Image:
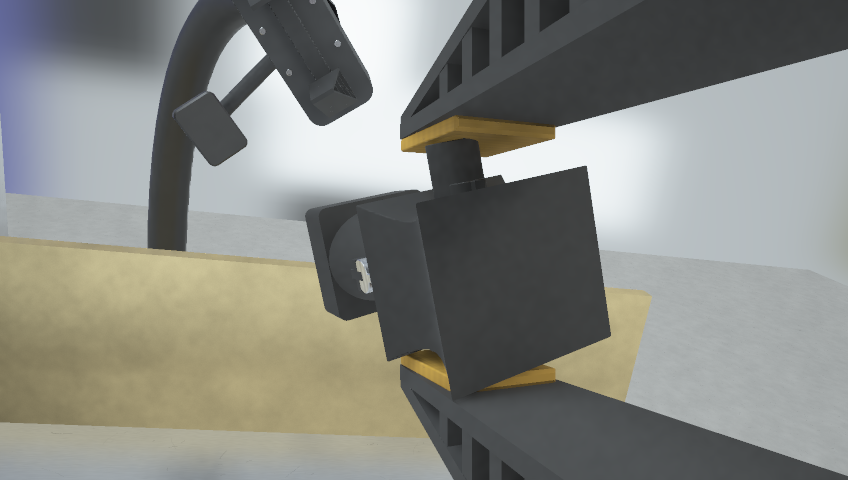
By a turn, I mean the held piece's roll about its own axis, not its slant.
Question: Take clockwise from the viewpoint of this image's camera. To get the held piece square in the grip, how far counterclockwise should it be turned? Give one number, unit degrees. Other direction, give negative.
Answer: -13
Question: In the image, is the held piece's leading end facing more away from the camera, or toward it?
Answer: Away
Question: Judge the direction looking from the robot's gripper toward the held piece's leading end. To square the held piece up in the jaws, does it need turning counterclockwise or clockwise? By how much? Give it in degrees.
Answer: Clockwise, 13°
